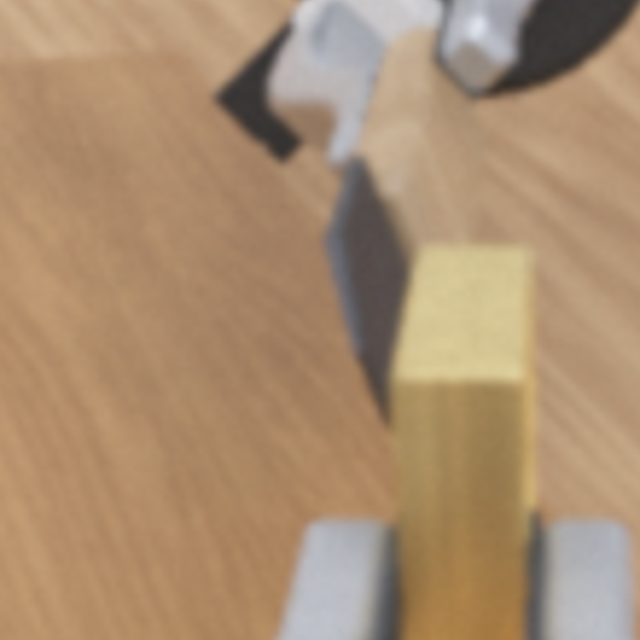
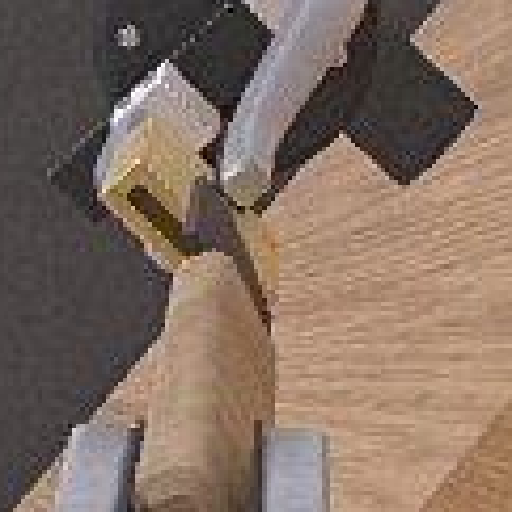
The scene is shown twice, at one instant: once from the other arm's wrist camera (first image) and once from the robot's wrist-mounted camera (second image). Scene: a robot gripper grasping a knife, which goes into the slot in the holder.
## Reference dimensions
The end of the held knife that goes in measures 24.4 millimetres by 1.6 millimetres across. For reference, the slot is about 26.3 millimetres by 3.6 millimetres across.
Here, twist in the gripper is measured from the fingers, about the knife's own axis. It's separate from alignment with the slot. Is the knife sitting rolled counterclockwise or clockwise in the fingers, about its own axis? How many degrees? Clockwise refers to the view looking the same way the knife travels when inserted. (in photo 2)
Counterclockwise, 24 deg
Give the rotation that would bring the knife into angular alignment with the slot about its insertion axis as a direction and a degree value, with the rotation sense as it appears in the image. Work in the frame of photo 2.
anticlockwise 19 deg
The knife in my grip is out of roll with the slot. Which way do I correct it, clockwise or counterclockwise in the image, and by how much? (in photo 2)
Counterclockwise, by 19°.
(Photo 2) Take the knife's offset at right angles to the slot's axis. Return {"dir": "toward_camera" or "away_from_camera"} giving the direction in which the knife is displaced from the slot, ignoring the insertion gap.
{"dir": "toward_camera"}
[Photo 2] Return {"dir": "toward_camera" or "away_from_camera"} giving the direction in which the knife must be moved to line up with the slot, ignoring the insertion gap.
{"dir": "away_from_camera"}
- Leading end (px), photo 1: (373, 390)
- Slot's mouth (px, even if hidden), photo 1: (479, 423)
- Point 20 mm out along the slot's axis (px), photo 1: (488, 334)
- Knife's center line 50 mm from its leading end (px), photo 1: (413, 207)
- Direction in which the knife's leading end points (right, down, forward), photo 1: [0.00, 0.46, -0.89]
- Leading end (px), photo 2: (235, 230)
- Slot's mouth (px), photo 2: (190, 248)
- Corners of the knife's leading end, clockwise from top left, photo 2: (222, 209), (227, 207), (248, 250), (243, 252)
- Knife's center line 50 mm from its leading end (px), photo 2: (221, 368)
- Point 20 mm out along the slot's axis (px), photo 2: (181, 296)
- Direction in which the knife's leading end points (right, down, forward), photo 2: [0.01, -0.47, 0.88]
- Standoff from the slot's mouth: 8.4 mm
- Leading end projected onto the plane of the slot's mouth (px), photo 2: (237, 211)
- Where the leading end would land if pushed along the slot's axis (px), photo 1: (364, 429)
